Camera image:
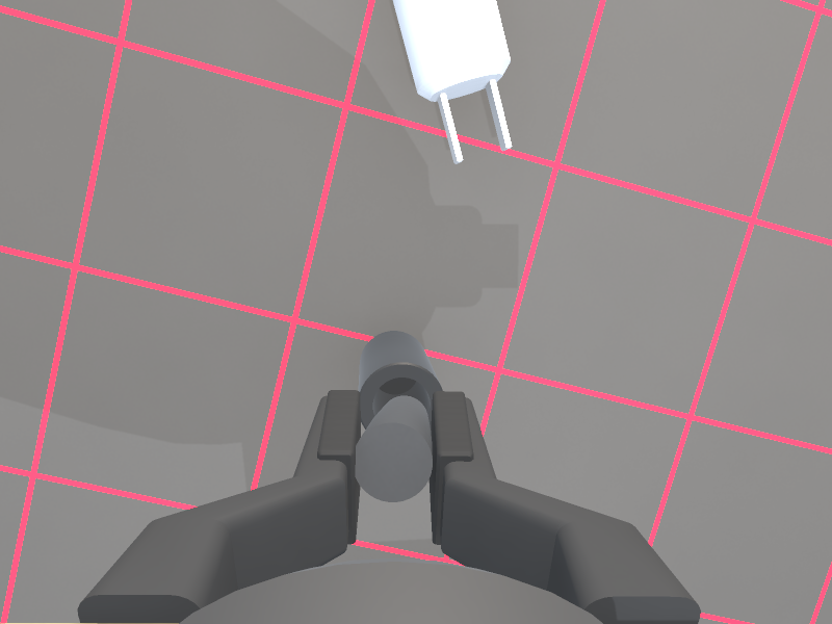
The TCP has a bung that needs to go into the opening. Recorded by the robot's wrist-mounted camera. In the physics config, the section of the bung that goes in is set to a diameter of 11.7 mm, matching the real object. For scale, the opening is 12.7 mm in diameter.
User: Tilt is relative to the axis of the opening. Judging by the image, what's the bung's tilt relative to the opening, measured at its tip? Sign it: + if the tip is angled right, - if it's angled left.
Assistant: 5°
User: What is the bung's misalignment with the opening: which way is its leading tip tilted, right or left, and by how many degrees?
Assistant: Right, 5 degrees
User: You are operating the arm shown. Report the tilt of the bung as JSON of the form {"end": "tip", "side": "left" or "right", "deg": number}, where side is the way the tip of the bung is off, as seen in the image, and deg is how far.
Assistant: {"end": "tip", "side": "right", "deg": 5}
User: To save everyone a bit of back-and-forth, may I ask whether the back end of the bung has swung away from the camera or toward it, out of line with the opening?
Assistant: Toward
